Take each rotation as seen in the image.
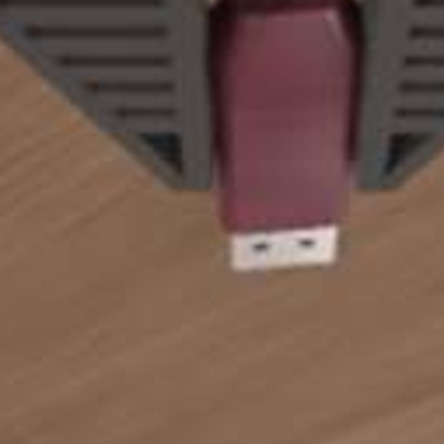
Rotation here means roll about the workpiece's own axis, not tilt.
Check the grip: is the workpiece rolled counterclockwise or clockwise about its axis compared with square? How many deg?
counterclockwise, 6°

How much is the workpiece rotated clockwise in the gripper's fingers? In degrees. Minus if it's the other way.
-6
